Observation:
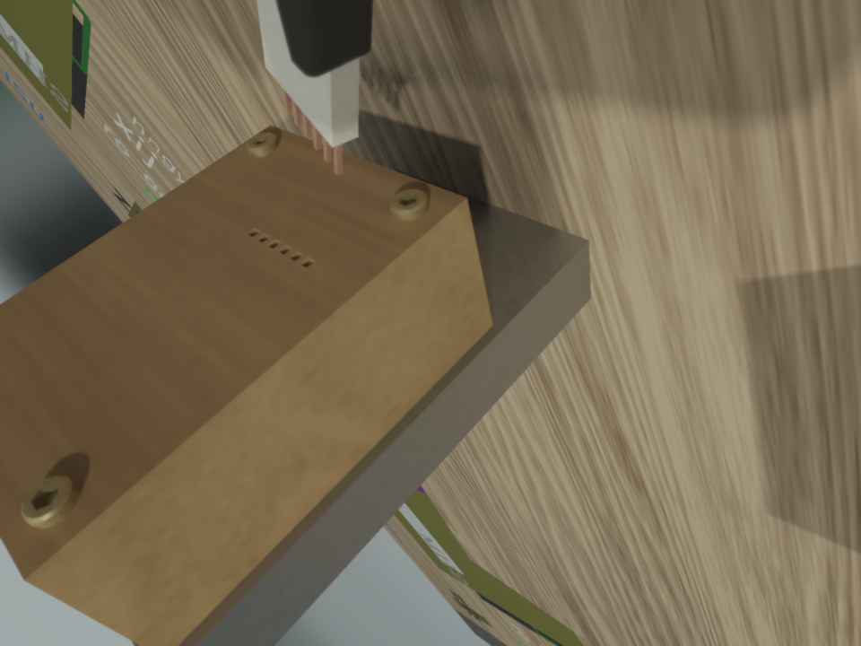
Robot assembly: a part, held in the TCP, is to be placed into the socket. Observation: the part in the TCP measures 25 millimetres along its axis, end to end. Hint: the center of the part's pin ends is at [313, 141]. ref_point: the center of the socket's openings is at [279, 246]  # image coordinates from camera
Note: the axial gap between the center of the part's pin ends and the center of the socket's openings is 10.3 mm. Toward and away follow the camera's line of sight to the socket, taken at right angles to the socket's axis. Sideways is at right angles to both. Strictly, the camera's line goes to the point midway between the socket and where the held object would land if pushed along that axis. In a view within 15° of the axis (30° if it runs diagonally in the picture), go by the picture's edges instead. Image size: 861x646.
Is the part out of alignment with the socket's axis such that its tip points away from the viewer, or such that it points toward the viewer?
Away
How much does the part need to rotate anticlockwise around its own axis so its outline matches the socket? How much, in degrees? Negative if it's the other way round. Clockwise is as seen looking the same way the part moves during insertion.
12
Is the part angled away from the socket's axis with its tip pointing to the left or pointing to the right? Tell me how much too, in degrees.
Left, 12°
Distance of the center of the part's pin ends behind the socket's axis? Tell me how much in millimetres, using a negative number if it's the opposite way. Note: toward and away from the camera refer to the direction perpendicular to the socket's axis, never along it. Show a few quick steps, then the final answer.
Tip at [313, 141], socket at [279, 246]
Gap along the axis ≈ 10.3 mm
Pushed straight in, it lands at [337, 204]
Its miss has a component of 17.1 px away from the viewer
Scale that way ≈ 4.05 px/mm
Offset = 17.1 / 4.05 = 4.2 mm
Final answer: 4.2
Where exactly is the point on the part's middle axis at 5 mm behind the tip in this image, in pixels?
[311, 111]
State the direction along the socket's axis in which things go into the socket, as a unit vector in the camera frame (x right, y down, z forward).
[0.21, 0.67, 0.72]
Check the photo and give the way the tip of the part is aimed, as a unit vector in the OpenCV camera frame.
[-0.11, 0.52, 0.85]
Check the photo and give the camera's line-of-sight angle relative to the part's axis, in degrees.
47°
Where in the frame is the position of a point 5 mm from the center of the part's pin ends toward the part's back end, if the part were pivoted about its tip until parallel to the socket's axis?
[299, 107]
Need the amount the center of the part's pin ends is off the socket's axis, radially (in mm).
10.7 mm
